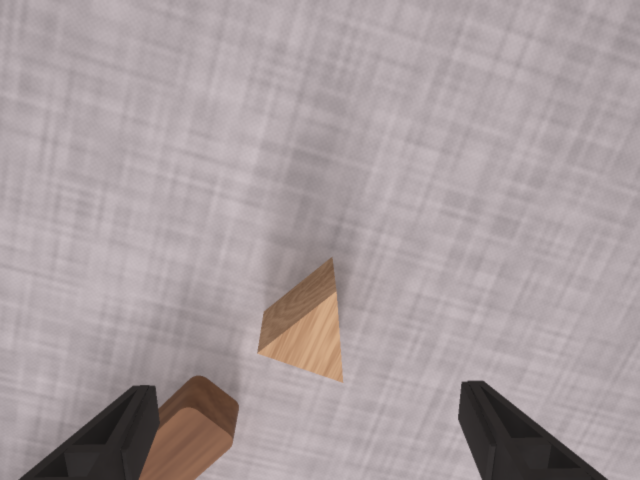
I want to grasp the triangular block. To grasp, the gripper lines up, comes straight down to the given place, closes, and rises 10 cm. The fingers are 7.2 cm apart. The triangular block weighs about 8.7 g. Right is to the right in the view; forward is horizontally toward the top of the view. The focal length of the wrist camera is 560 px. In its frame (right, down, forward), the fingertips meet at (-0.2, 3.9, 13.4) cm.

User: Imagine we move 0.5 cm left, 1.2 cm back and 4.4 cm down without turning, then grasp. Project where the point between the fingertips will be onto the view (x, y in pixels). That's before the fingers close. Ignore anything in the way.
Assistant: (293, 349)

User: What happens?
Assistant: The fingers miss it, and close on air.
